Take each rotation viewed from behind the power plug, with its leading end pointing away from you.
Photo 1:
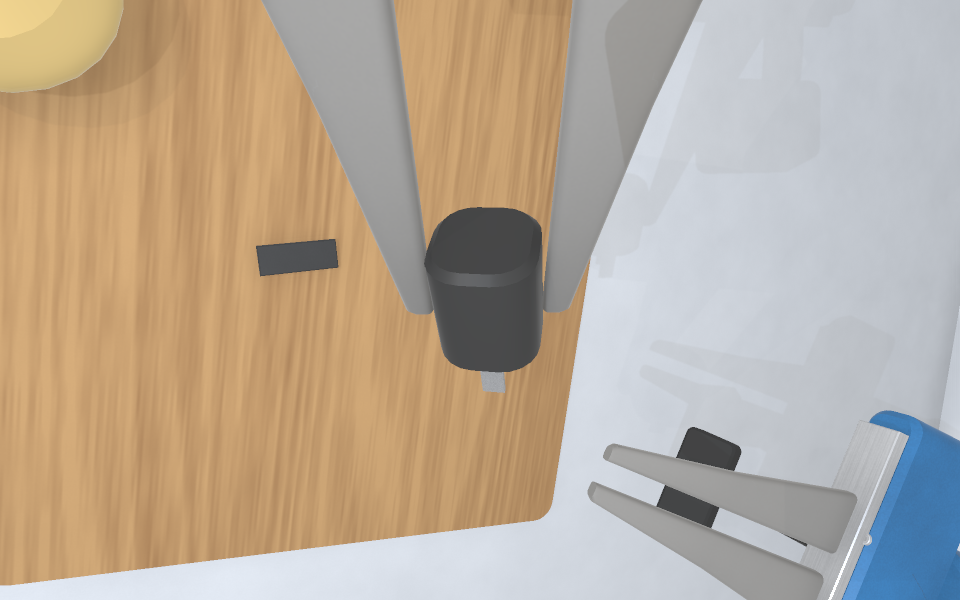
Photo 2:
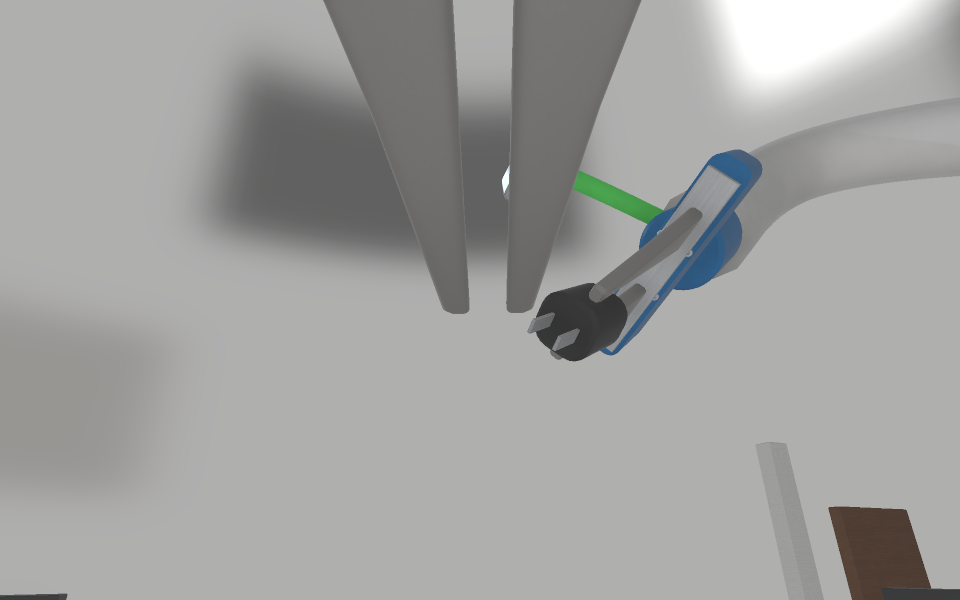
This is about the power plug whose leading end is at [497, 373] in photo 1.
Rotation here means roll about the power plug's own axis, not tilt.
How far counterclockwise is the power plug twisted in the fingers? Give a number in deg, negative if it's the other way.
-9
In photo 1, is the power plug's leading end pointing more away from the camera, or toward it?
away
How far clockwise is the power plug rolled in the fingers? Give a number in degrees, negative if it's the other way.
+9
